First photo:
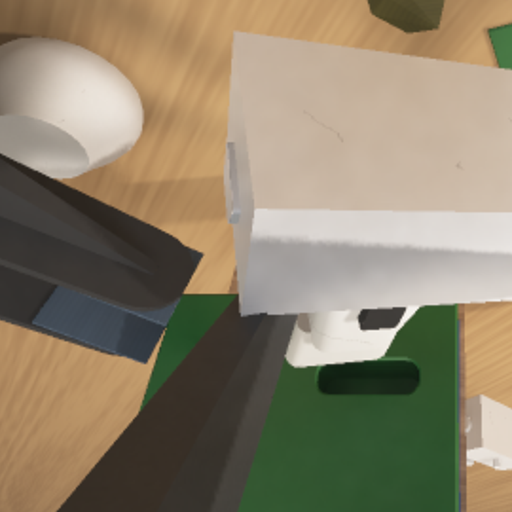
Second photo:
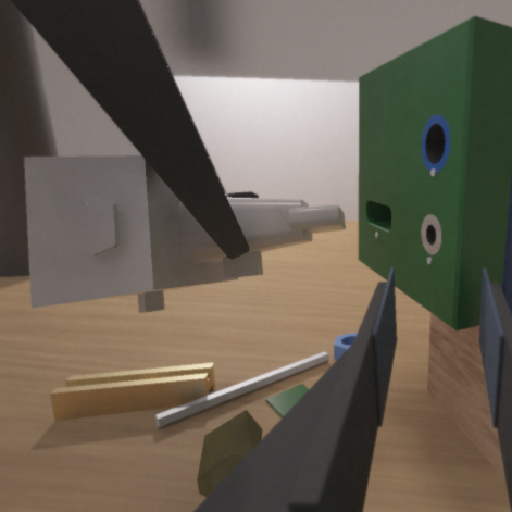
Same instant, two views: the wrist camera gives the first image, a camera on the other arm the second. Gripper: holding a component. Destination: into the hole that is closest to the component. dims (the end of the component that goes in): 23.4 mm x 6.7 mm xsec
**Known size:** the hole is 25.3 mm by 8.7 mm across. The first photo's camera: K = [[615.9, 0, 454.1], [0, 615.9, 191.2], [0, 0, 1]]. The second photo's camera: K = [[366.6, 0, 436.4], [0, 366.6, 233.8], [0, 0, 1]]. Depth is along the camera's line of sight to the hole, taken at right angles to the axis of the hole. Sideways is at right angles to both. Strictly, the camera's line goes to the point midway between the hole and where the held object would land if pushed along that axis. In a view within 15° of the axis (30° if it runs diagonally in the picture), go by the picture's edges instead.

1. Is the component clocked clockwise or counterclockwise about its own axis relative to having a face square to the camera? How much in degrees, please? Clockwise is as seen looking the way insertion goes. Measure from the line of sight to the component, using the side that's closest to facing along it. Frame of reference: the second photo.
Counterclockwise, 7°

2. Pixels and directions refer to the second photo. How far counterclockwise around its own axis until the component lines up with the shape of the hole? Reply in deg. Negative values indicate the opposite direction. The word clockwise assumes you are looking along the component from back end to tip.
-17

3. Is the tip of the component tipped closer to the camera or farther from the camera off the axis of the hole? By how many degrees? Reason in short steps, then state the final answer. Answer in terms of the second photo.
If it were straight, the component would be seen about 74° from end-on
It's seen about 95° from end-on
Its back end leans 95 - 74 = 21° farther from the camera, so its tip points closer to the camera
Final answer: Closer, 21°

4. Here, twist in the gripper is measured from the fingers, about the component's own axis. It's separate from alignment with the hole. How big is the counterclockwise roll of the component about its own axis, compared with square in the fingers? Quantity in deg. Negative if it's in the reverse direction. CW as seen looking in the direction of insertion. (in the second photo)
18

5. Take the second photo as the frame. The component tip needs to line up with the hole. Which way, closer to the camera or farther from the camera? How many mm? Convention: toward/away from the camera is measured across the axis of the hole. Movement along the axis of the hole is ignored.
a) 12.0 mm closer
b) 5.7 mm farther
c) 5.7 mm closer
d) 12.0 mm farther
b

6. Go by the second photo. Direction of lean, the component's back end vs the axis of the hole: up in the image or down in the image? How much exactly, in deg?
Down, 3°

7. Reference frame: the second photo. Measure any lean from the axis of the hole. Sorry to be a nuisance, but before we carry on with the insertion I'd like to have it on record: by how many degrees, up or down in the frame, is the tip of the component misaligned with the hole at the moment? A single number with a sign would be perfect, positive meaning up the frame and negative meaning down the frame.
+3°
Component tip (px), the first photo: (335, 350)
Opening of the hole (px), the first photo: (368, 376)
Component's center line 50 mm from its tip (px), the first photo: (400, 207)
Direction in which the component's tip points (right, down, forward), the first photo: [-0.35, 0.67, 0.65]
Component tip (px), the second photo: (342, 218)
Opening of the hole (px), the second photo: (377, 214)
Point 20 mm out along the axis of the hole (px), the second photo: (323, 216)
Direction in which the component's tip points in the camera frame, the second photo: [0.98, -0.10, 0.16]
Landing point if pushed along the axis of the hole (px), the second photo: (383, 216)
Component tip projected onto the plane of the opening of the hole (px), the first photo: (344, 376)
